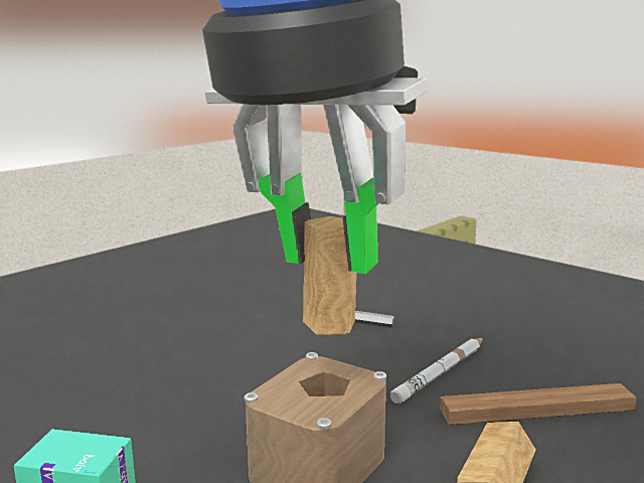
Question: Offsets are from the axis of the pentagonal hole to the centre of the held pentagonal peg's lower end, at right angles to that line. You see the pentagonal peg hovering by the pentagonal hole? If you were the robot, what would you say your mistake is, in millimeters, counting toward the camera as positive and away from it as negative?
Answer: -5 mm
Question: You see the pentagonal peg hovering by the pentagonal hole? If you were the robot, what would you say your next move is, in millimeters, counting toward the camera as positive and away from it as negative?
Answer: +5 mm
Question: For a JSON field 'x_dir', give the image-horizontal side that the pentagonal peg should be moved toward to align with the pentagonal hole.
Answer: left
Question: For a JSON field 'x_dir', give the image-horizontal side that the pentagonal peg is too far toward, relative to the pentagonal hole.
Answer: right
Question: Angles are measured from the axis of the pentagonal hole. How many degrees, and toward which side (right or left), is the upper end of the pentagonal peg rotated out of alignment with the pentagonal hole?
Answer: 2° to the right
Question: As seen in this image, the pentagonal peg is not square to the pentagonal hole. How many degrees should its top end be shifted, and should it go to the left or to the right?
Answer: 2 degrees, to the left
